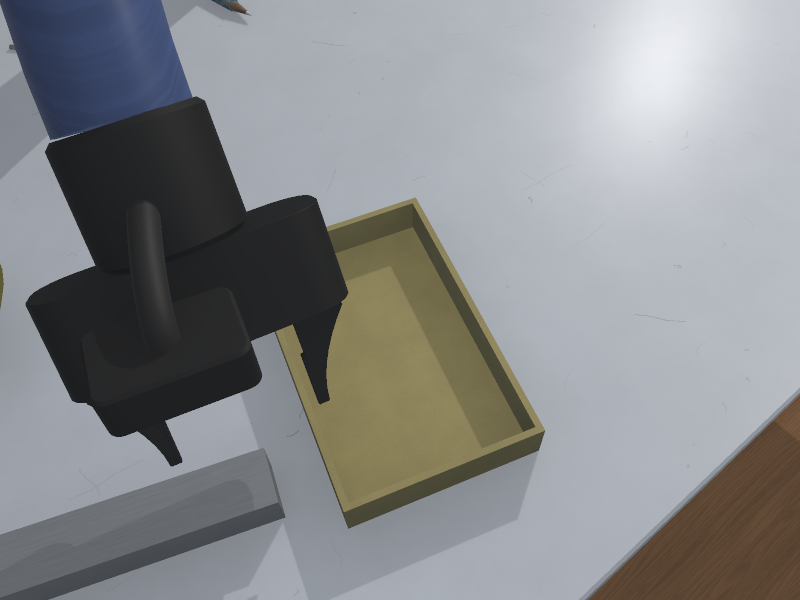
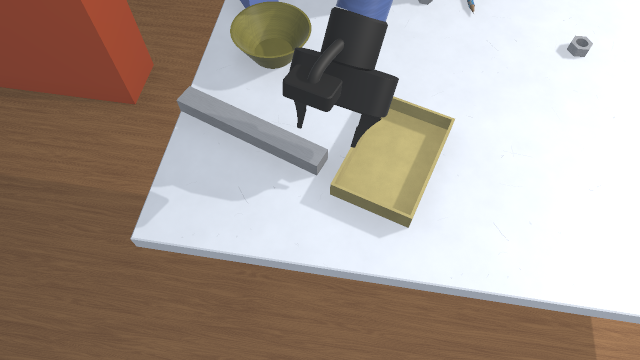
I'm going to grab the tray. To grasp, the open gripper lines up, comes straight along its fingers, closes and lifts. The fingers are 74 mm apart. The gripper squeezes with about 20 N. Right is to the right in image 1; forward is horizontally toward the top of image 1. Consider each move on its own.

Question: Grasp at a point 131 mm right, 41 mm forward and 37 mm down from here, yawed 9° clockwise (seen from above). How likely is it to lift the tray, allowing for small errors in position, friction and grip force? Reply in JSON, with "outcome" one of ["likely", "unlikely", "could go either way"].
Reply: {"outcome": "likely"}

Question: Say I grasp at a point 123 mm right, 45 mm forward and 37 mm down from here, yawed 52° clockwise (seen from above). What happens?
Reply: It swings in the fingers, since they grip too far from its center of mass.

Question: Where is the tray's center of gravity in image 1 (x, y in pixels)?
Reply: [385, 351]

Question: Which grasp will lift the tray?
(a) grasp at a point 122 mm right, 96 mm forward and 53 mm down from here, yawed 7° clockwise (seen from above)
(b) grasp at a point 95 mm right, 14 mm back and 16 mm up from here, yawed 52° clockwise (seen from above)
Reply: (a)

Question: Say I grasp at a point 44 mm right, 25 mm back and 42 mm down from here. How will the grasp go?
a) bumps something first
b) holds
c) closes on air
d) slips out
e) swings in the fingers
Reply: b

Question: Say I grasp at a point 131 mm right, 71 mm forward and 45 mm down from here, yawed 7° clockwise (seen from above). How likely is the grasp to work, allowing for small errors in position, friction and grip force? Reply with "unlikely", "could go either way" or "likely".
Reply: likely
